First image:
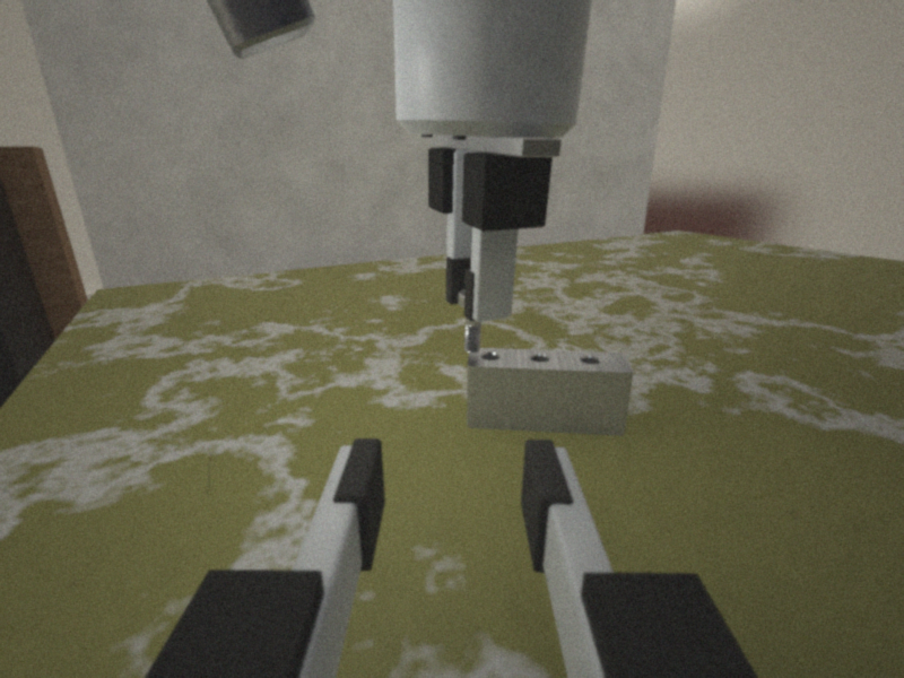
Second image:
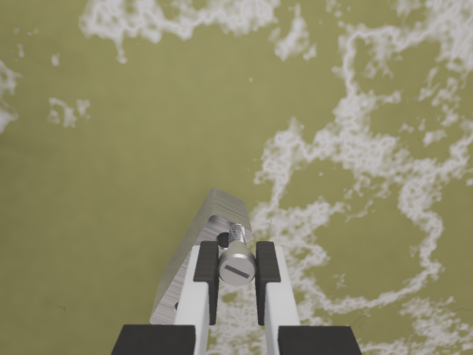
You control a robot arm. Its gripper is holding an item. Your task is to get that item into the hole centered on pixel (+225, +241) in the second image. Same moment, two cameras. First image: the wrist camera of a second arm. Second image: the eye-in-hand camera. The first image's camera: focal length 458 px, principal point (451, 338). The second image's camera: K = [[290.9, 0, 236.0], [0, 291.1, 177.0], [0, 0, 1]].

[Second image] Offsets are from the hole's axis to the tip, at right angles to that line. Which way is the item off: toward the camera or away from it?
Toward the camera, 7.0 mm.
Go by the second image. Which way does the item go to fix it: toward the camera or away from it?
Away from the camera, 7.0 mm.
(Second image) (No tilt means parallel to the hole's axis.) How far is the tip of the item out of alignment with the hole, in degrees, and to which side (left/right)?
4.1 degrees, right
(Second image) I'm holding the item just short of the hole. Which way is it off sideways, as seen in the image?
Right.
